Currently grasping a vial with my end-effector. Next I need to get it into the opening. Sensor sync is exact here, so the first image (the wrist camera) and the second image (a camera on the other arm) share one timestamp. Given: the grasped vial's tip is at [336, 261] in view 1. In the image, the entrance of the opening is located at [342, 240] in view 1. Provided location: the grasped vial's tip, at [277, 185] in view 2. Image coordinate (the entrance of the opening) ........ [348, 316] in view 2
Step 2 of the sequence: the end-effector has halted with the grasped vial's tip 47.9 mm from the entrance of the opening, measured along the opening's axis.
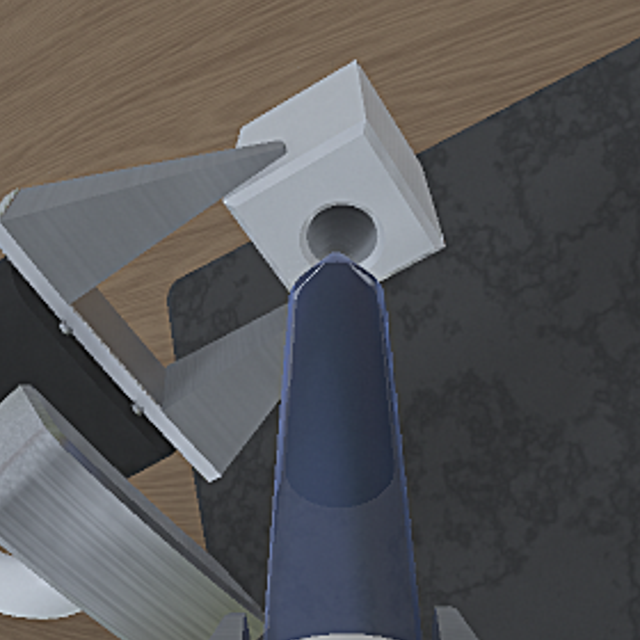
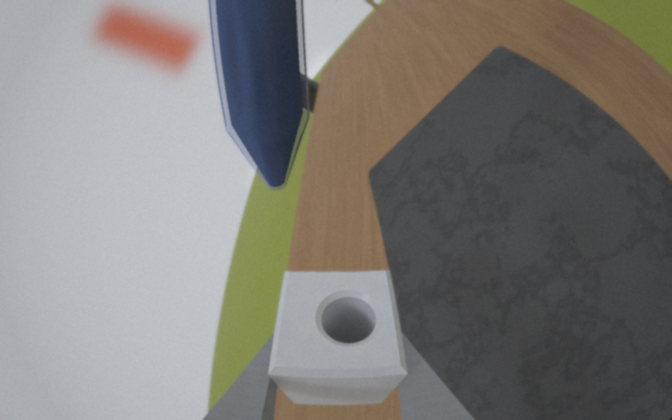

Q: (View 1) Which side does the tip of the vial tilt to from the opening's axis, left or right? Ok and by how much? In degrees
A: right, 1°
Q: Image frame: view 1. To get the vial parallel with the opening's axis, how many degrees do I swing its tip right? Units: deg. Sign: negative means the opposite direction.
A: -1
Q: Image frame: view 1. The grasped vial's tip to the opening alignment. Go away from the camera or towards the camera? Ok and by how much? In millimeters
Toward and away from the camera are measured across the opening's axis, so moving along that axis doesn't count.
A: away, 20 mm
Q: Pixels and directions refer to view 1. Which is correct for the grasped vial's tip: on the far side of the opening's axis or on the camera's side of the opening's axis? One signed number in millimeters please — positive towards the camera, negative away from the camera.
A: 20
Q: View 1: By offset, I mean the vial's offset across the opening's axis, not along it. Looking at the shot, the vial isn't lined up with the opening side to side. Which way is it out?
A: Left
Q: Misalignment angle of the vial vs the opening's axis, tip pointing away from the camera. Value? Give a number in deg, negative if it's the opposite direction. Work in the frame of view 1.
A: 0
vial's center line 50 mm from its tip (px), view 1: [338, 417]
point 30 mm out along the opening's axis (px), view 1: [345, 298]
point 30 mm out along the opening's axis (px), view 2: [352, 259]
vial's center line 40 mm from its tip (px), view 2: [256, 14]
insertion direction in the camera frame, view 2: [0.02, 0.81, 0.58]
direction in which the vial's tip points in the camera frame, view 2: [0.03, 0.81, 0.59]
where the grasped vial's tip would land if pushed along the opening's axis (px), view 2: [298, 297]
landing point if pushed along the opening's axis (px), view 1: [332, 172]
